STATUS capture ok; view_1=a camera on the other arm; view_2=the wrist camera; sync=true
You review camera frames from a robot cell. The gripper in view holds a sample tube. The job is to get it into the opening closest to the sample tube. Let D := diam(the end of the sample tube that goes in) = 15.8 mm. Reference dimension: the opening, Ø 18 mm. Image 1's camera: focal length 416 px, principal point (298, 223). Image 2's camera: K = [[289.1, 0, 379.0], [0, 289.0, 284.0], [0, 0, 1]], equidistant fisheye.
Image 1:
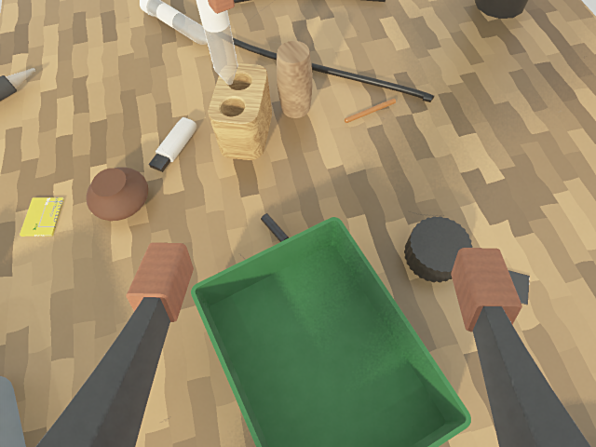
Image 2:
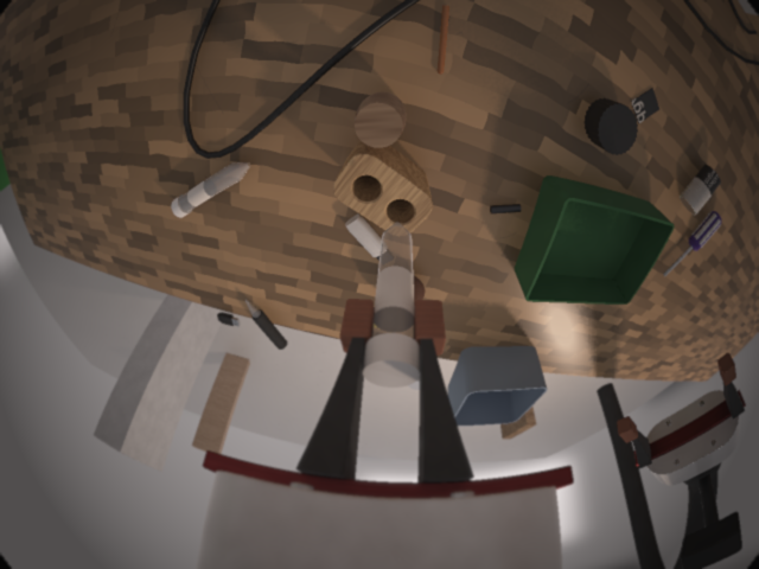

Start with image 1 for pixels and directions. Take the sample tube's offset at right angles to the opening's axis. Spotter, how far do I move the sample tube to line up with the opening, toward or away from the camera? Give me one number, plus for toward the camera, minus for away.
+2.3 mm

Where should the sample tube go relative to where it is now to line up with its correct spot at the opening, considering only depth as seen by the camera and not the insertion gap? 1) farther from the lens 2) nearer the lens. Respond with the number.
2

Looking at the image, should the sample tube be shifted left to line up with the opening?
Yes
